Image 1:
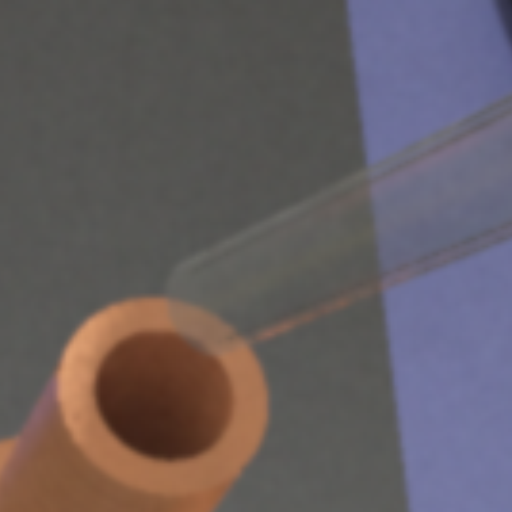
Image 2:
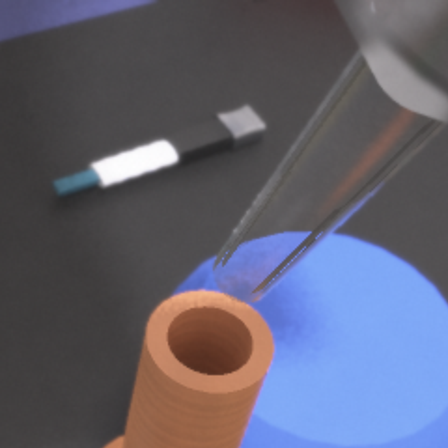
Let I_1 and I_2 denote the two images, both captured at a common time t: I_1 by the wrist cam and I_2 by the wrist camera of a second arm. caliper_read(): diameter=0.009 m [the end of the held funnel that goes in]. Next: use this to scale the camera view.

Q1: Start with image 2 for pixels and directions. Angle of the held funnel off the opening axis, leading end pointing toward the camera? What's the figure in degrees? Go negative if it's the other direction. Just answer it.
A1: -20

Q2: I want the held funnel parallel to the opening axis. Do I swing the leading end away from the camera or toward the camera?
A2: Toward

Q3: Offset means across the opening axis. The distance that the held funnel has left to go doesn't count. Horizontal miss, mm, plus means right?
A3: 1.5 mm

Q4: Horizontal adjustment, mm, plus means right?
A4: -1.5 mm

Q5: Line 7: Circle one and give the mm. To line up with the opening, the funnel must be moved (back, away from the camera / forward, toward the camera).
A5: Forward, toward the camera, 1.1 mm

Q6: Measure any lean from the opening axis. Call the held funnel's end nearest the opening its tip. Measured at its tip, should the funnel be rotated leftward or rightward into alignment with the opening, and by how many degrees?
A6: Rightward, 10°

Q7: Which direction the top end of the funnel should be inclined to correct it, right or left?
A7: It should be inclined to the left.
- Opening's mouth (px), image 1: [164, 394]
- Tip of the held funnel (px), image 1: [207, 306]
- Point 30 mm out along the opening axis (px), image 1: [276, 217]
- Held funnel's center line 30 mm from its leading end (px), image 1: [486, 179]
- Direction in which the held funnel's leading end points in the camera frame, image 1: [-0.69, 0.29, 0.66]
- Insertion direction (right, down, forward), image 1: [-0.37, 0.43, 0.82]
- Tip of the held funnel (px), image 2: [243, 272]
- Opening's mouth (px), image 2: [210, 340]
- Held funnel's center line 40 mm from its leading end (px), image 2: [388, 103]
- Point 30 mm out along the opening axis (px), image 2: [263, 153]
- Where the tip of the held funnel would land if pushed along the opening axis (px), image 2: [224, 337]
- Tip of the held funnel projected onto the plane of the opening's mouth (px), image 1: [166, 372]
